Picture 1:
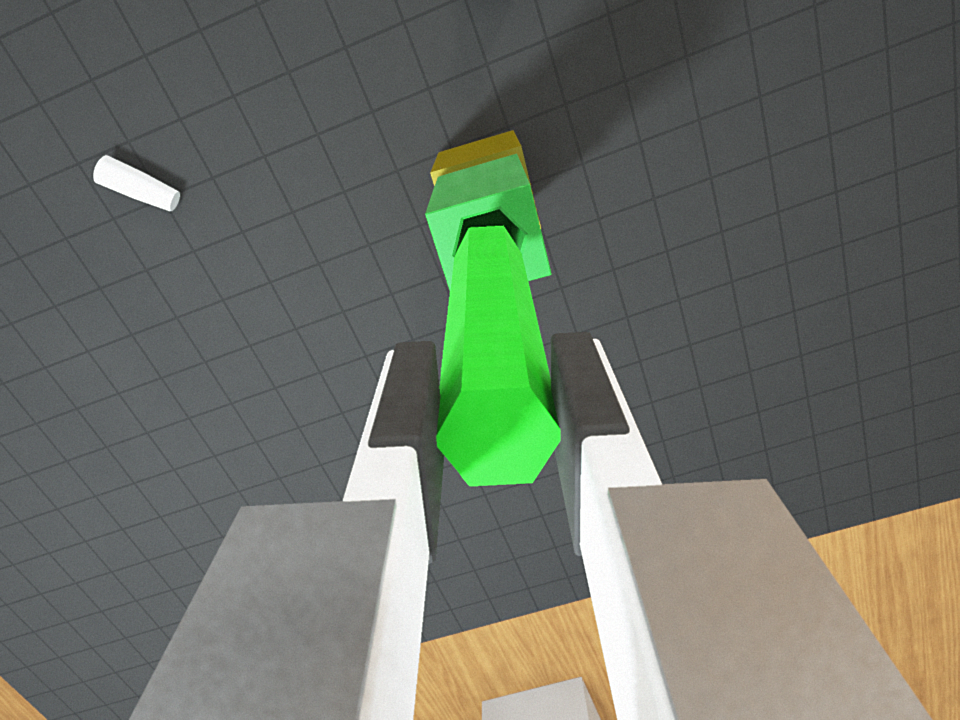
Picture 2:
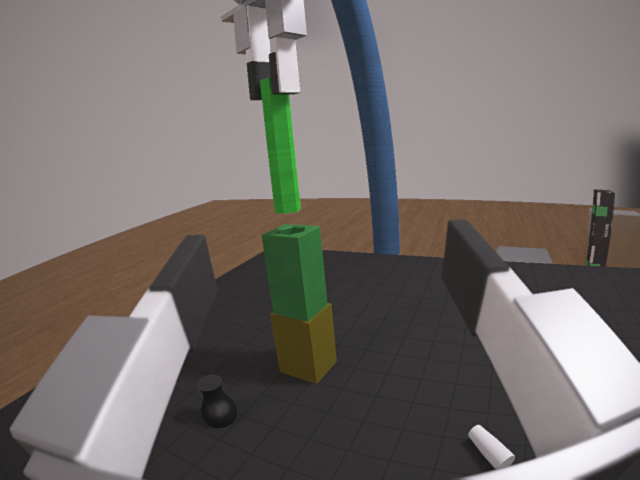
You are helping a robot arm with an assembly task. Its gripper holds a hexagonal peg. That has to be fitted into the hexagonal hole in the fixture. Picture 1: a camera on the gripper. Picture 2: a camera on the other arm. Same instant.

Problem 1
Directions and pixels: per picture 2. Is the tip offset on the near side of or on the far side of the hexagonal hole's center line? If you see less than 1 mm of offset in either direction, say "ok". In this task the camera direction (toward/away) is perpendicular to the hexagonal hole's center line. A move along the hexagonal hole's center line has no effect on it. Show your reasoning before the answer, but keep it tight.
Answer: Picture 2: tip at (288, 210), hexagonal hole at (290, 230)
Picture 1: tip at (487, 255), hexagonal hole at (490, 245)
Let g be the gap along the axis, d the offset away from picture 2's camera, and s the offset to the right in picture 2
s ≈ -0.3 mm
In picture 2 it looks 15.8 mm out along the axis: 0.97 g + 0.25 d = 15.8
In picture 1 it looks -0.9 mm across the axis (right is positive): 0.75 d - 0.66 s = -0.9
Solving: g = 16.7 mm, d = -1.5 mm
So: Near side
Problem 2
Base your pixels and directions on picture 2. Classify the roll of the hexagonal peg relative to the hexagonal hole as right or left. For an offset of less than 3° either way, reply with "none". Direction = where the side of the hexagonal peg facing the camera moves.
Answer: Left
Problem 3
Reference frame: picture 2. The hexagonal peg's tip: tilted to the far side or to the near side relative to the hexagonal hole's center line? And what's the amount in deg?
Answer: 0°
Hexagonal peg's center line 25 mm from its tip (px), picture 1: (489, 281)
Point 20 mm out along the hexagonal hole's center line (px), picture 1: (491, 262)
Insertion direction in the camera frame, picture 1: [-0.01, -0.44, 0.90]
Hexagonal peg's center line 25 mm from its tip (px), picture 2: (284, 180)
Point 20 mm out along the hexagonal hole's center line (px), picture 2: (287, 206)
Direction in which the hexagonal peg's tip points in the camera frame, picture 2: [0.09, 0.95, 0.29]
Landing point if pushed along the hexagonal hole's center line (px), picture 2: (290, 230)
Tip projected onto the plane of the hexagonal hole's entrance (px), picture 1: (487, 241)
